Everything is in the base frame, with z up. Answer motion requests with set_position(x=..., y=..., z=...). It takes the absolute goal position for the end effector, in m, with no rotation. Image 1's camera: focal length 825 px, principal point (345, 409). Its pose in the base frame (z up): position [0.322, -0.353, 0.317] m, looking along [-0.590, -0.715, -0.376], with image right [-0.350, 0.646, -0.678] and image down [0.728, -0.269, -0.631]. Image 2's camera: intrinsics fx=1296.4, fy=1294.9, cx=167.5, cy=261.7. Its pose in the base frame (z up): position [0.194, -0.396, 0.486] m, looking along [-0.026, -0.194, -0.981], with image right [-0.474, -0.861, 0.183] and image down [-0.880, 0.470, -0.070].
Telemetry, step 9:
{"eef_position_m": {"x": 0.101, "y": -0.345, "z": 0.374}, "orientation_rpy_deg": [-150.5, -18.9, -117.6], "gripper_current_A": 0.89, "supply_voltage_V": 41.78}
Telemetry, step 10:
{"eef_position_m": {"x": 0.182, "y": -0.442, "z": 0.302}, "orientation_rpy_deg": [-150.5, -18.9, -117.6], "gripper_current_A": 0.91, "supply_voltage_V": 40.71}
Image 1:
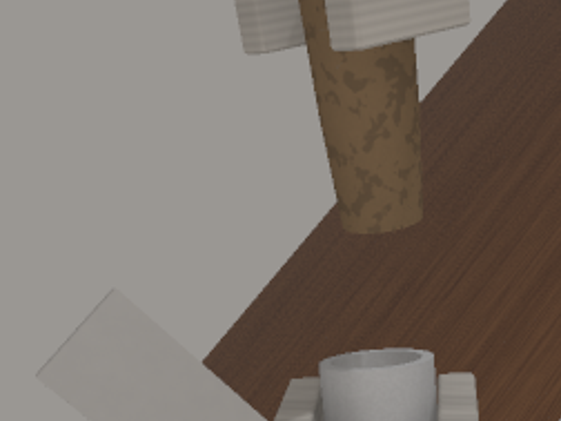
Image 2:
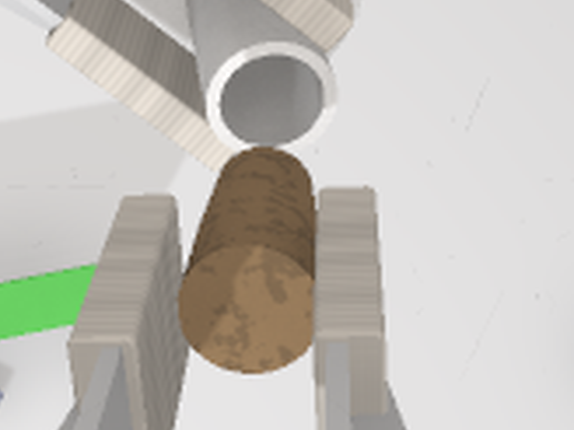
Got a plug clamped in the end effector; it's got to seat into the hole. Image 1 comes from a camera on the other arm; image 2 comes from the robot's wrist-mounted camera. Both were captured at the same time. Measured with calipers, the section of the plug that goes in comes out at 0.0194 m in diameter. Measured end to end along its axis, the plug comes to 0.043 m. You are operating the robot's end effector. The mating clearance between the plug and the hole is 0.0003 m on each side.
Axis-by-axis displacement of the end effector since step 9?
{"x": 0.081, "y": -0.097, "z": -0.072}
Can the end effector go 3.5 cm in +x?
set_position(x=0.217, y=-0.442, z=0.302)
